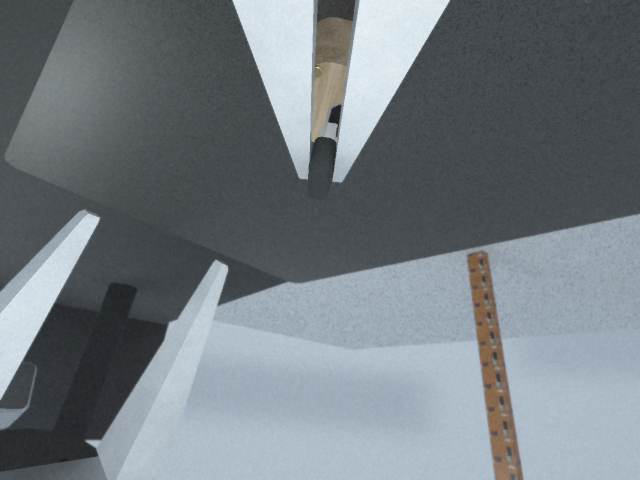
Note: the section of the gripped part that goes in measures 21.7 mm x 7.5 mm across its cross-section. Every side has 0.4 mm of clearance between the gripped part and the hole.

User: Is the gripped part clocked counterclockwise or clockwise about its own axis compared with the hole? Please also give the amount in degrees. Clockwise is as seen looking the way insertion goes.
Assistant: 8° counterclockwise

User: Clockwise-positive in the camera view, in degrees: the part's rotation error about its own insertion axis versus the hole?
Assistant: -8°

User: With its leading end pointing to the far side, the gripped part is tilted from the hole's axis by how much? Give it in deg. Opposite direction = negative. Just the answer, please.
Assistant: 1

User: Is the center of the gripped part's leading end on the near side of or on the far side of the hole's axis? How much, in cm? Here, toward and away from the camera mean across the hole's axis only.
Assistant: 0.06 cm to the near side

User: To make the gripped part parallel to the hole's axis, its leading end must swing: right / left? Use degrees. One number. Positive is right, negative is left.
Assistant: -6

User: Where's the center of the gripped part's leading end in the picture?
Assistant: (328, 138)

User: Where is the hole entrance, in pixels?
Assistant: (336, 121)

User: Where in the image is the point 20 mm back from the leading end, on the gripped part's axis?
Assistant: (321, 168)

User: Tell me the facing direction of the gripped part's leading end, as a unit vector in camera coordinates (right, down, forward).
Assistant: [0.18, -0.87, 0.45]

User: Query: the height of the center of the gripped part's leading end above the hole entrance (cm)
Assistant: 1.32

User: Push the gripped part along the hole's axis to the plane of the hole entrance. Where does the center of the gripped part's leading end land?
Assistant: (330, 119)

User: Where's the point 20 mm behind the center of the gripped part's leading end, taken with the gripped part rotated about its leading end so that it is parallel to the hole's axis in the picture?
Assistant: (325, 169)
